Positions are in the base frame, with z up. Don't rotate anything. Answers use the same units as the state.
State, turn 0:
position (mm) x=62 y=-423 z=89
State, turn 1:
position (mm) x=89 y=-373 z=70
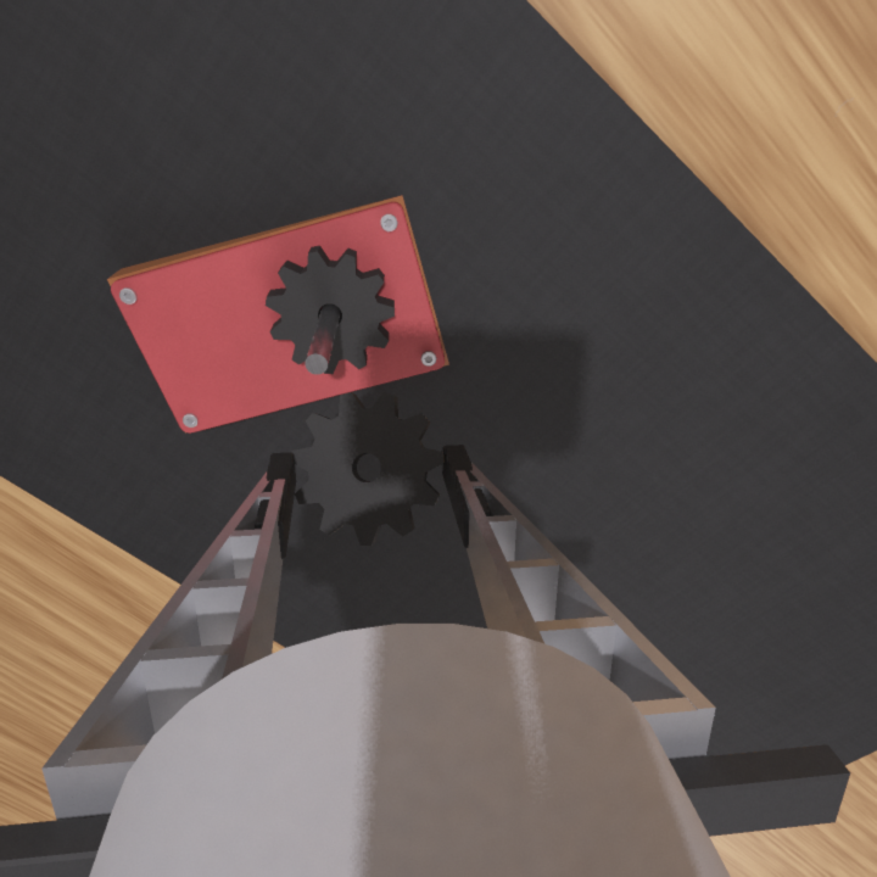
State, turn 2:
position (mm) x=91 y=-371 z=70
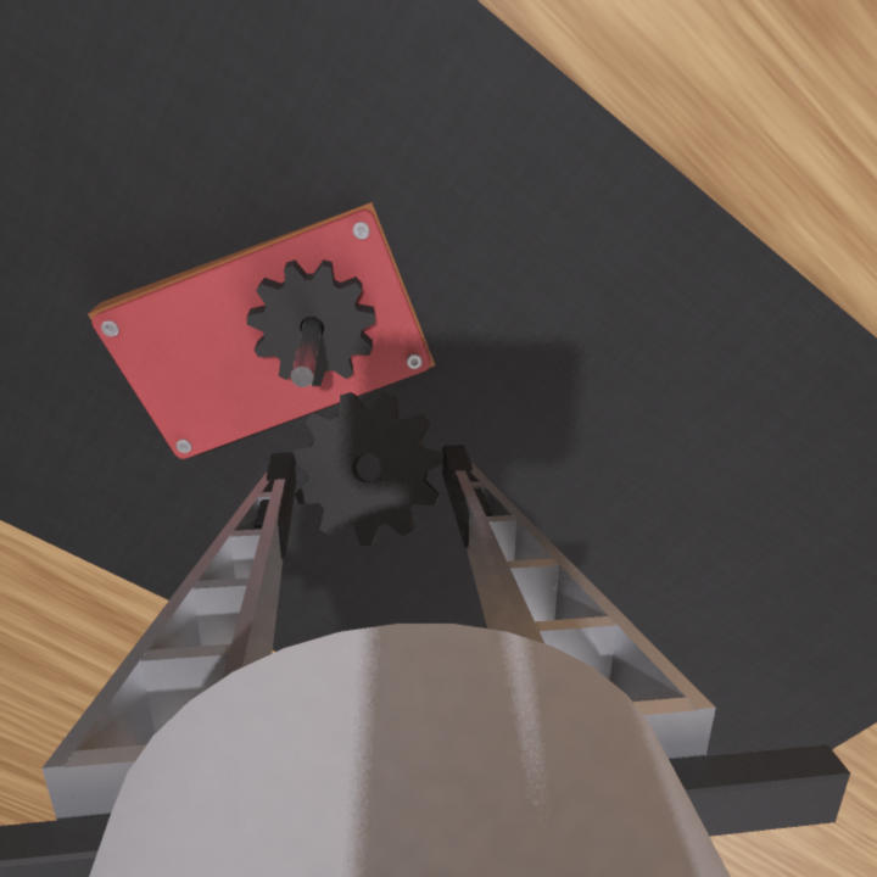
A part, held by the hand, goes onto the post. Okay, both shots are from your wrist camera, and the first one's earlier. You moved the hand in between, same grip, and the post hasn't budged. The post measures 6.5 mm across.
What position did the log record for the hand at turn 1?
x=89 y=-373 z=70
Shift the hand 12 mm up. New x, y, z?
x=91 y=-371 z=82
